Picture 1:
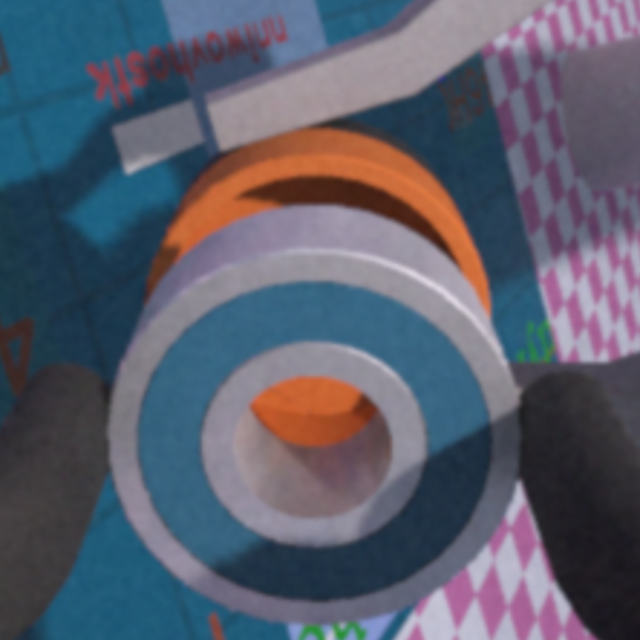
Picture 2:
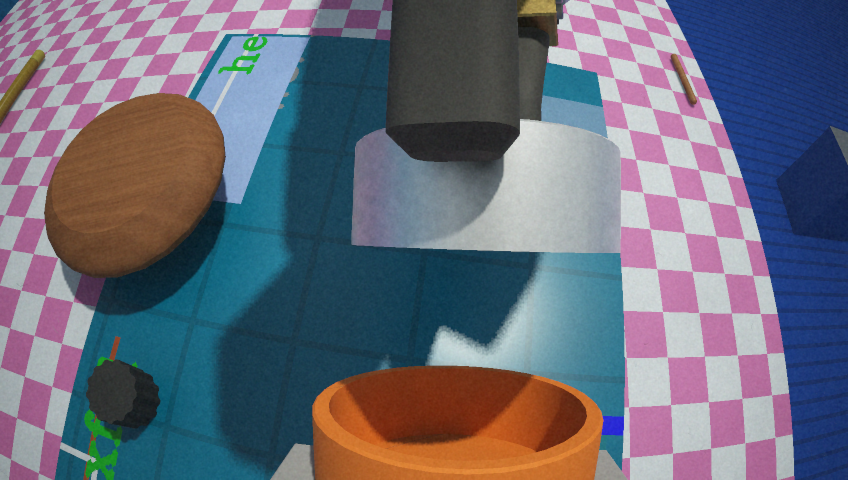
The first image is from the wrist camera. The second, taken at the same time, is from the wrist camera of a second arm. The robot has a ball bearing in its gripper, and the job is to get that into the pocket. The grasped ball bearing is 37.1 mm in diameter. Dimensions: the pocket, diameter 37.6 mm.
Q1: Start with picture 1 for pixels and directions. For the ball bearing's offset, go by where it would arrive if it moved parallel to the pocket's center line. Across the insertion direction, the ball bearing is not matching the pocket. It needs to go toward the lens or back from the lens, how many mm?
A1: Back from the lens, 3 mm.
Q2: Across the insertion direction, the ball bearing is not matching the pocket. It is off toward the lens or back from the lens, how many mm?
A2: Toward the lens, 3 mm.
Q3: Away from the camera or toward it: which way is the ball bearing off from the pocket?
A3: toward
